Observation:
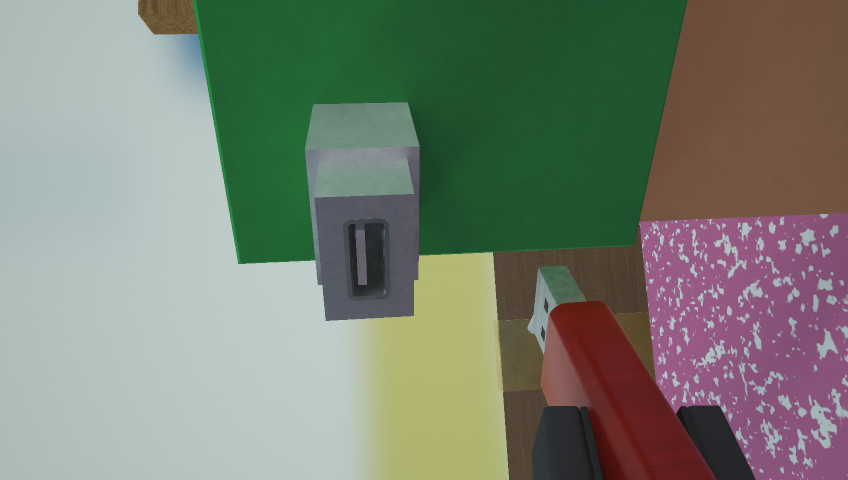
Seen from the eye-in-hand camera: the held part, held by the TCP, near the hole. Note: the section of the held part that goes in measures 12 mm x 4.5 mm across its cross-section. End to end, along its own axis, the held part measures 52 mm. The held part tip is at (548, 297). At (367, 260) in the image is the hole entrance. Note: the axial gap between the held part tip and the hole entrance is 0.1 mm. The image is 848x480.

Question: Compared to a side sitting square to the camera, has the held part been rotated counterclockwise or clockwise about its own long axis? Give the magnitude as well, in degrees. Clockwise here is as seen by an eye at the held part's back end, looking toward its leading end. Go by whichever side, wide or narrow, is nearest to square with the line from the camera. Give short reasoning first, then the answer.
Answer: Across its leading end, its midline runs from (534, 298) to (562, 295)
Square to the camera, that would run from (535, 302) to (561, 291)
So it's rolled about 26° clockwise
Final answer: clockwise, 26°
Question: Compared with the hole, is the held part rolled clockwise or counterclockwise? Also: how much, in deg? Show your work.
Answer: Across its leading end, its midline runs from (534, 298) to (562, 295)
Matched to the hole, that would run from (534, 297) to (562, 296)
So it's rolled about 1° counterclockwise
Final answer: counterclockwise, 1°
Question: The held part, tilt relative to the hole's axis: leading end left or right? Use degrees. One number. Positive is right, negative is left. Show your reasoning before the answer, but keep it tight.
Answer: Leading end at (548, 297)
30 mm back along its center line: (622, 448)
If it were straight, that would be at (622, 448)
The difference has a component of 0.0 px right
At about 8.73 px/mm, that's 0.0 / 8.73 = 0.0 mm
Its back end leans asin(0.0 / 30) = 0° that way
Final answer: 0
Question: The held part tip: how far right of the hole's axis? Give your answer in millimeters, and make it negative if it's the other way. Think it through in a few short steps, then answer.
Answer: Leading end at (548, 297), hole at (367, 260)
Gap along the axis ≈ 0.1 mm
Pushed straight in, it lands at (548, 296)
Its miss has a component of 163.8 px right
Scale that way ≈ 6.52 px/mm
Offset = 163.8 / 6.52 = 25.1 mm
Final answer: 25.1
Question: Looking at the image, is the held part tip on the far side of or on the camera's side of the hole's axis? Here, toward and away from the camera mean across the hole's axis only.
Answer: far side
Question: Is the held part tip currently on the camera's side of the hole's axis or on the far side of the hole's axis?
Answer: far side
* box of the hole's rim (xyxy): [347, 222, 385, 296]
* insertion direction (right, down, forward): [-0.10, -0.50, 0.86]
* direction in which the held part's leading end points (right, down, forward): [-0.10, -0.50, 0.86]
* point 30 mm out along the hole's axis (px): (374, 413)
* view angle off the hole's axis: 32°
